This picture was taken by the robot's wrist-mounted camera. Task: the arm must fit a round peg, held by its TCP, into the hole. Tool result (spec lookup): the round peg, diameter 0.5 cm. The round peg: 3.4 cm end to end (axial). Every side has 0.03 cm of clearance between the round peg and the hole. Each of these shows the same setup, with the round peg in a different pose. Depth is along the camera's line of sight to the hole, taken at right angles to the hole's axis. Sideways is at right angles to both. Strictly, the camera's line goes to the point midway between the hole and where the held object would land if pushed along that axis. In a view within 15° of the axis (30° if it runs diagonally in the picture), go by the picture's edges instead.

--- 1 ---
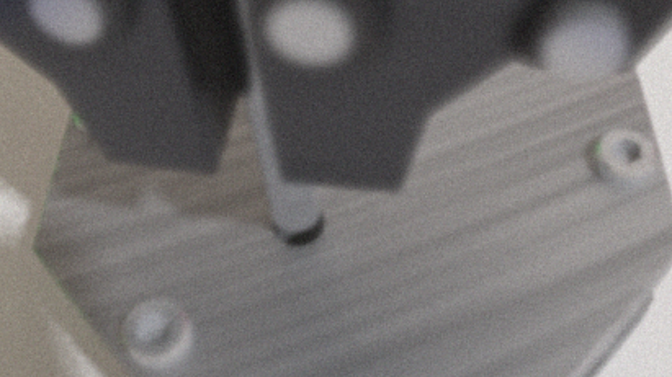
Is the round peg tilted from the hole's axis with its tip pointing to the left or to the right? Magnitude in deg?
0°
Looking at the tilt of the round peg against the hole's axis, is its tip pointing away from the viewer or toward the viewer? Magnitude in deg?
0°
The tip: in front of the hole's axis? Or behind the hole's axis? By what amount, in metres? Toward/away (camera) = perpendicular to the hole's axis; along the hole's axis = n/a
0.000 m
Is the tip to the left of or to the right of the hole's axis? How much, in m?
0.000 m
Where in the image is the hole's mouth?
[298, 223]

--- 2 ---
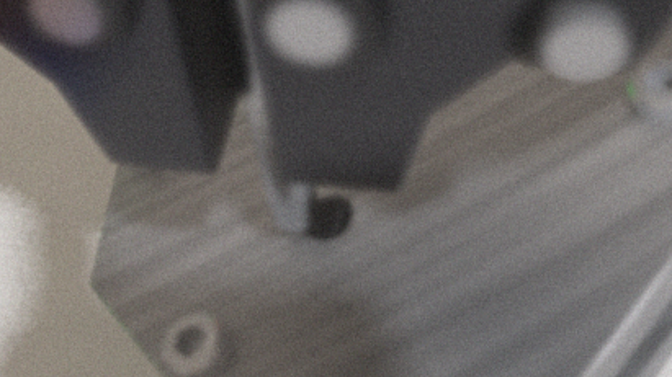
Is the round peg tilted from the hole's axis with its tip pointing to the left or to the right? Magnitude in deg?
13° left
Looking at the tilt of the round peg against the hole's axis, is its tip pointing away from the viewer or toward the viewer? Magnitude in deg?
10° away
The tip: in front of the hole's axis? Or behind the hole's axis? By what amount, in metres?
0.002 m behind
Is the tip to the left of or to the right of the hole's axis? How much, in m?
0.002 m left
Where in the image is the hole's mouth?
[328, 217]

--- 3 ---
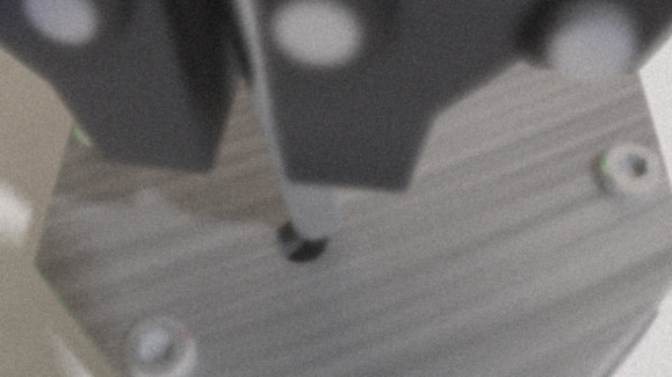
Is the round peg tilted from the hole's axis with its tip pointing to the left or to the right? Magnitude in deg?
4° right
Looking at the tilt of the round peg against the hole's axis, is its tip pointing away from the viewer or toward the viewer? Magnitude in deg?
4° toward
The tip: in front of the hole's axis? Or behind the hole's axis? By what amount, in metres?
0.000 m
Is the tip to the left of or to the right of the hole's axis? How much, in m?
0.002 m right
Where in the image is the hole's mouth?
[301, 239]

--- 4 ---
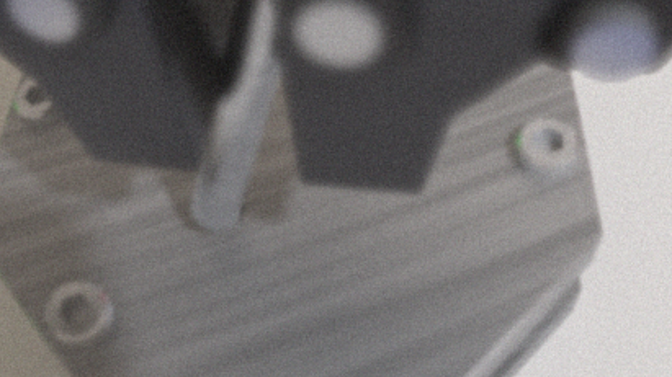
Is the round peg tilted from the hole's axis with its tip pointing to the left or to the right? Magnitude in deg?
19° left
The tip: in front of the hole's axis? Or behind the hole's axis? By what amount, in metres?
0.002 m in front
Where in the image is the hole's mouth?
[218, 208]

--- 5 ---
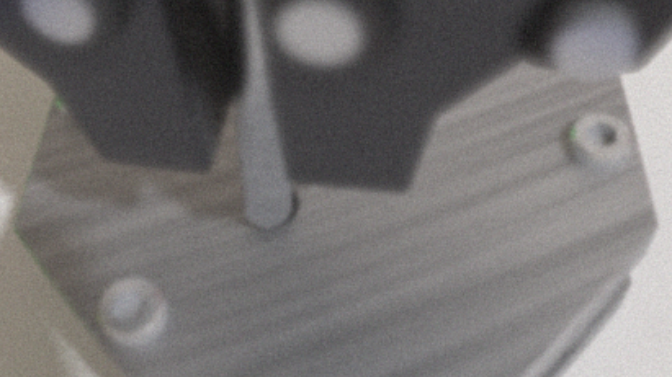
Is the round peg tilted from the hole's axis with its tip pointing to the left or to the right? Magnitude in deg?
6° left
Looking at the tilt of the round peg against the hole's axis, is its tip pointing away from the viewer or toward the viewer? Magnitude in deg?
3° away
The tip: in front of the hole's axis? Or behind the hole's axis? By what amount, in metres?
0.001 m in front
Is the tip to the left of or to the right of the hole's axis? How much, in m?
0.001 m left
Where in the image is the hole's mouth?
[273, 204]

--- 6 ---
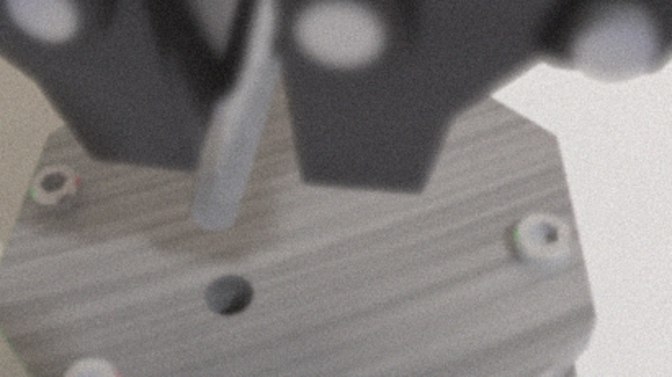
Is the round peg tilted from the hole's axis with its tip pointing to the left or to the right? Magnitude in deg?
16° left
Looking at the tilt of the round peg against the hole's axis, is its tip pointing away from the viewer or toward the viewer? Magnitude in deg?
10° away
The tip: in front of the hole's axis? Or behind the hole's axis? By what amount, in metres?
0.002 m behind
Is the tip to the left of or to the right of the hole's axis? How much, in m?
0.001 m right
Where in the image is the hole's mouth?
[228, 294]

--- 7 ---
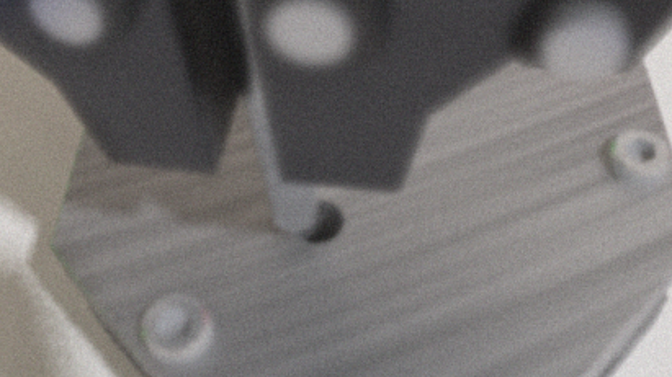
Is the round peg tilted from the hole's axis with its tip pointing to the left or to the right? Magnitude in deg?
1° right
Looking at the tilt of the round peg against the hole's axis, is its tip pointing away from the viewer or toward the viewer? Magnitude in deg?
2° away
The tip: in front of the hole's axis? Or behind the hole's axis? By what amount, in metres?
0.000 m
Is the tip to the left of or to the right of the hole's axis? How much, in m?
0.002 m left
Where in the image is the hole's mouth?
[317, 221]
